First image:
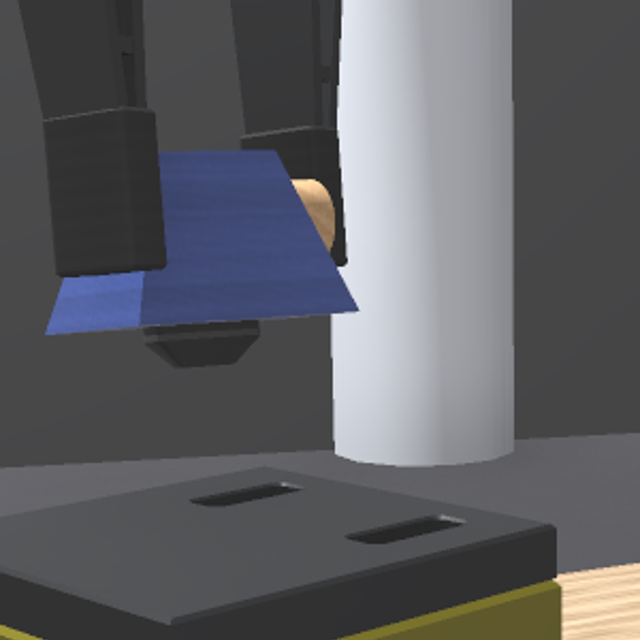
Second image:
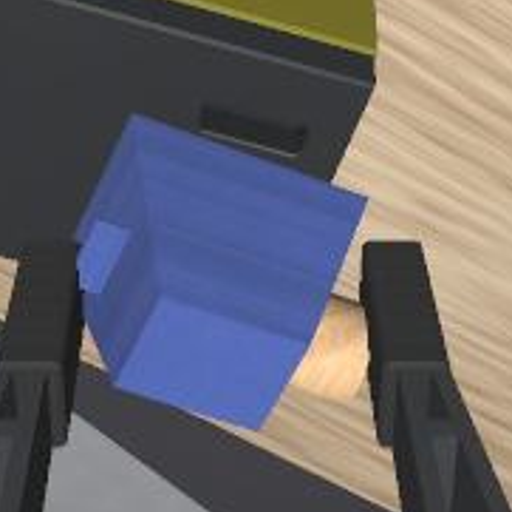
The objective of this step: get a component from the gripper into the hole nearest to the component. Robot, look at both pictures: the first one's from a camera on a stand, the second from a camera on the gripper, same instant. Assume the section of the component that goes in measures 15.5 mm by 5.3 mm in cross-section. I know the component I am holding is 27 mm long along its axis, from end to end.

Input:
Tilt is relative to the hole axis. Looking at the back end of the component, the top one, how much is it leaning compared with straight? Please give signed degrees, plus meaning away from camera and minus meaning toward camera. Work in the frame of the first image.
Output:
+7.5°
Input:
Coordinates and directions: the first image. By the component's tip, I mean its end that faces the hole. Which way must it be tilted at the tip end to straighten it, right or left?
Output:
left
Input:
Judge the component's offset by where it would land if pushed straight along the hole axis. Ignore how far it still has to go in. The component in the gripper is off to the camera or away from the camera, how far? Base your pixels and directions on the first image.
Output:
To the camera, 1.8 mm.
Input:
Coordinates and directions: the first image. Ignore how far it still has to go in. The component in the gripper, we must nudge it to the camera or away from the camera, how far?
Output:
Away from the camera, 1.8 mm.
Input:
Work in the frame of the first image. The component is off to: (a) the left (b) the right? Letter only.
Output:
a
